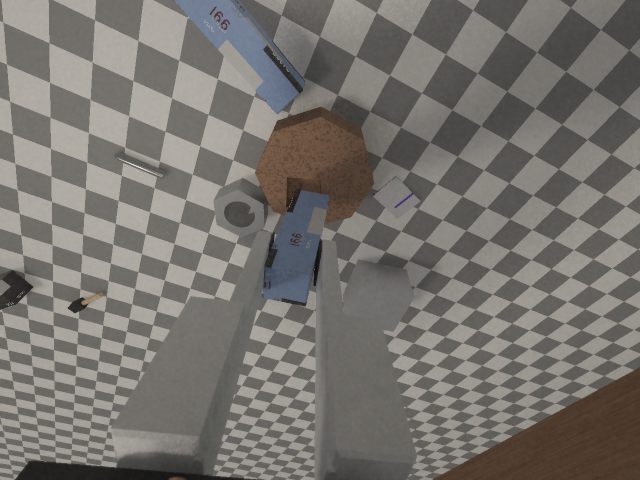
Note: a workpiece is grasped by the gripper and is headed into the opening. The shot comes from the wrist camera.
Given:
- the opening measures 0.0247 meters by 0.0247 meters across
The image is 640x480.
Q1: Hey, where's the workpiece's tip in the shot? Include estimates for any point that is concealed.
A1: (310, 206)

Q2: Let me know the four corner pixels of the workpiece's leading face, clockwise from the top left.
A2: (297, 189), (328, 195), (323, 222), (294, 216)

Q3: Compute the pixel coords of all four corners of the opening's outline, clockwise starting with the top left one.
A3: (287, 177), (321, 180), (318, 209), (286, 206)

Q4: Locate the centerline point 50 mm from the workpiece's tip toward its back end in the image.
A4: (297, 248)

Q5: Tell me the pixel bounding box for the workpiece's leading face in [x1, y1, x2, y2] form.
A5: [294, 189, 328, 222]

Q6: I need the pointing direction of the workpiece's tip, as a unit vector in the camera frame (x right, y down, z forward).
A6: [0.13, -0.57, 0.81]

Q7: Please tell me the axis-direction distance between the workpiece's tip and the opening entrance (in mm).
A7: 17.0 mm

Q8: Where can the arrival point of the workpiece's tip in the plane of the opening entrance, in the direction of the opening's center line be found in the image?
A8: (311, 194)

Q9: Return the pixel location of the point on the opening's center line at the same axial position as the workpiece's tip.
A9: (302, 205)

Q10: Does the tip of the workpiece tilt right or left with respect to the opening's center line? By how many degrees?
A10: Right, 7°

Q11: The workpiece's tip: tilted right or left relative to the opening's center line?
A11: Right

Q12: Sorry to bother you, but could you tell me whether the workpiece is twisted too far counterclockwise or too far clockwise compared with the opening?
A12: Clockwise

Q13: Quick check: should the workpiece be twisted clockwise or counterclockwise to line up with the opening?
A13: counterclockwise

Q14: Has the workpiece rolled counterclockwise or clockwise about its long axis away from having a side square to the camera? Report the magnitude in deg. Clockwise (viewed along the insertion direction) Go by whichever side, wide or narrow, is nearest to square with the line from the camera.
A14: Counterclockwise, 7°
